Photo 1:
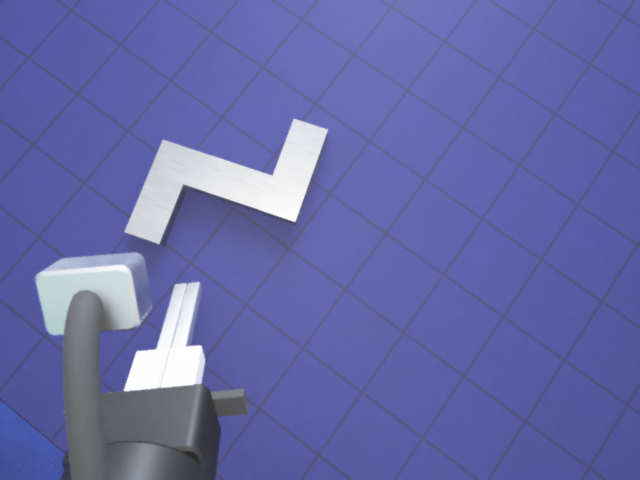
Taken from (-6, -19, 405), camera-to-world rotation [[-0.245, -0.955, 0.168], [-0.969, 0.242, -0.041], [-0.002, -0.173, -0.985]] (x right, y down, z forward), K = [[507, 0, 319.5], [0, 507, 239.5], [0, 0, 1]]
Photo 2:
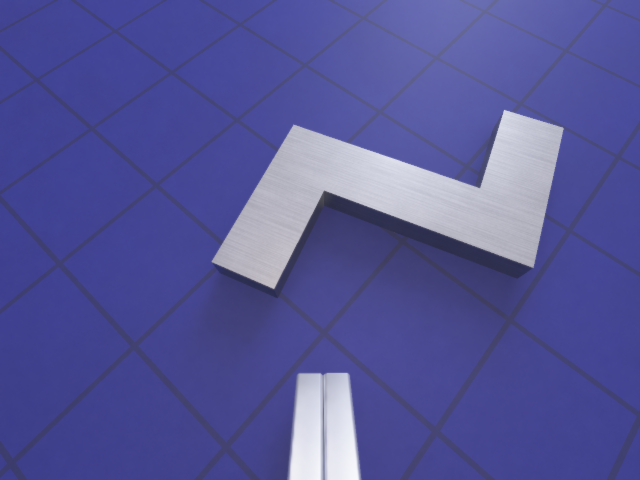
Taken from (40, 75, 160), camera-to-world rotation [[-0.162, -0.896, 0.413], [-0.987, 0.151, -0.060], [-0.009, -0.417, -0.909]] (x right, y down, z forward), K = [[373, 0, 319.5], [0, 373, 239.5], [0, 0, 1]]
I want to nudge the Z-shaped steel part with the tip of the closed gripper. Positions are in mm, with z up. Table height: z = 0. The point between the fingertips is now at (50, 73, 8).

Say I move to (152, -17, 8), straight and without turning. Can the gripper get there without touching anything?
No

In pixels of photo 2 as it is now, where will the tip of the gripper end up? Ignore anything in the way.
(464, 140)

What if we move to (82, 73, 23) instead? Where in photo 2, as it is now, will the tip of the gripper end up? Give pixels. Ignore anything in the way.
(309, 292)
